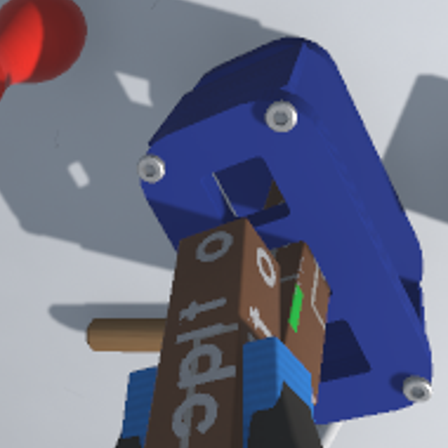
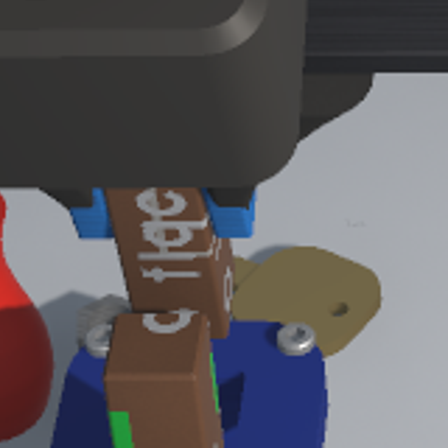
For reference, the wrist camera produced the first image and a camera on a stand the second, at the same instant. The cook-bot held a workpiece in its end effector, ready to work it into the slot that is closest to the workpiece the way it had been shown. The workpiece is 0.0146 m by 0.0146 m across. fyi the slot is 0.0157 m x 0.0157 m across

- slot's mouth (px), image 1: [245, 196]
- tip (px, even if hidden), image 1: [229, 251]
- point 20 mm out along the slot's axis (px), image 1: [227, 243]
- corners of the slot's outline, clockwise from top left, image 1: [198, 178], [261, 154], [292, 215], [229, 235]
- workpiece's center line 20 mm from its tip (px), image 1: [222, 336]
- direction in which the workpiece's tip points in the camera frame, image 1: [0.14, -0.59, 0.80]
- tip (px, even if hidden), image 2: [186, 302]
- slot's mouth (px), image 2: [193, 404]
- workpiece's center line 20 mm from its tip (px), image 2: [172, 234]
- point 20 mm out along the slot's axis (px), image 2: [182, 316]
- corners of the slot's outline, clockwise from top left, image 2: [152, 370], [246, 370], [236, 437], [140, 438]
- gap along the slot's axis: 23.4 mm
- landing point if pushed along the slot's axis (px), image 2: [200, 404]
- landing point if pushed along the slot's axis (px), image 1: [250, 195]
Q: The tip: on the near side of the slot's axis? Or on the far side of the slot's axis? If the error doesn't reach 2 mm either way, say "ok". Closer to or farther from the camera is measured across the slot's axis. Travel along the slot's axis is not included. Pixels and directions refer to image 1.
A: ok
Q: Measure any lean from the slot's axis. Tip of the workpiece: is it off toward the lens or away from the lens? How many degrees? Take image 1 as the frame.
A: Toward the lens, 10°
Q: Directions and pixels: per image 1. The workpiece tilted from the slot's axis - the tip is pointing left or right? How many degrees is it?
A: left, 11°
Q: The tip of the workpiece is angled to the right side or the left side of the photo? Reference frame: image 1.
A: It is angled to the left side.
